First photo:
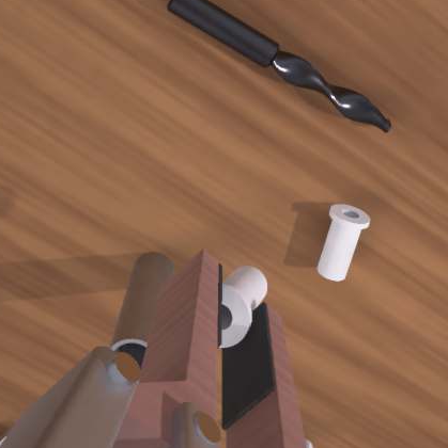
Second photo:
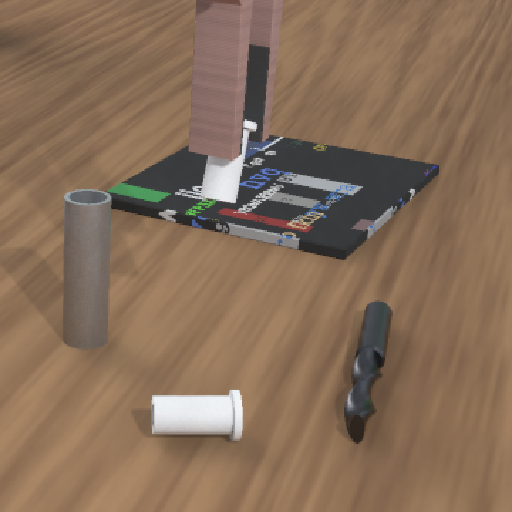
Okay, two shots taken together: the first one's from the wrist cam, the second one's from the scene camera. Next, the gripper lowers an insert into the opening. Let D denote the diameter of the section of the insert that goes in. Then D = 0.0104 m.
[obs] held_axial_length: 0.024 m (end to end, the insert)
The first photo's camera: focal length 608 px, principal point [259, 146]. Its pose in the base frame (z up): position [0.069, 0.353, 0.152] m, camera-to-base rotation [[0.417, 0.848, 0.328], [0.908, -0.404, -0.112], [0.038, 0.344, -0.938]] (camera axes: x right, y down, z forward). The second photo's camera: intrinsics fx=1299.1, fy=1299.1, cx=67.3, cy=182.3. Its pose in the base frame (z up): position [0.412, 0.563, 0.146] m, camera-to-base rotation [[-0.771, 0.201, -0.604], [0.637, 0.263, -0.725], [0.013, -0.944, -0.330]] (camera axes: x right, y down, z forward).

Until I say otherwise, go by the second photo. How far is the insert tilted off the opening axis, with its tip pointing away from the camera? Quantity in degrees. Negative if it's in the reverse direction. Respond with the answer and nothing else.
-21
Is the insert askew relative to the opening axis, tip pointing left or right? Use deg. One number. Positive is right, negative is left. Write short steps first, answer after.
Tip at [217, 200]
10 mm back along its center line: [224, 166]
If it were straight, that would be at [219, 167]
The difference has a component of 5.4 px right
At about 3.47 px/mm, that's 5.4 / 3.47 = 1.6 mm
Its back end leans asin(1.6 / 10) = 9° that way, so its tip points left
So: -9
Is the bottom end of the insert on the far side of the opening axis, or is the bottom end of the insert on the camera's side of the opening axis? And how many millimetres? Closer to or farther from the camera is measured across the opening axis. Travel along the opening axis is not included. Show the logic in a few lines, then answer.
The second photo: tip at [217, 200], opening at [87, 197]
The first photo: tip at [248, 285], opening at [132, 360]
Let g be the gap along the axis, d the offset away from the second photo's camera, and s the offset to the right in the second photo
s ≈ 39.0 mm
In the second photo it looks -0.2 mm out along the axis: 0.94 g + 0.34 d - 0.02 s = -0.2
In the first photo it looks 24.6 mm across the axis (right is positive): -1.0 d + 0.07 s = 24.6
Solving: g = 8.5 mm, d = -21.9 mm
So: 21.9 mm to the camera's side
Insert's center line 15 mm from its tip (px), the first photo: [230, 304]
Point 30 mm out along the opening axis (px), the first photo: [112, 443]
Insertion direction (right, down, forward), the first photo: [-0.04, -0.34, 0.94]
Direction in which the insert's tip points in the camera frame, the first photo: [0.25, -0.07, 0.97]
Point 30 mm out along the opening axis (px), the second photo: [89, 104]
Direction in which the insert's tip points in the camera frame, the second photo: [-0.19, 0.98, -0.02]
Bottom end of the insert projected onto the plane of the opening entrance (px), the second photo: [216, 227]
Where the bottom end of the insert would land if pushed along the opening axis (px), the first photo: [247, 268]
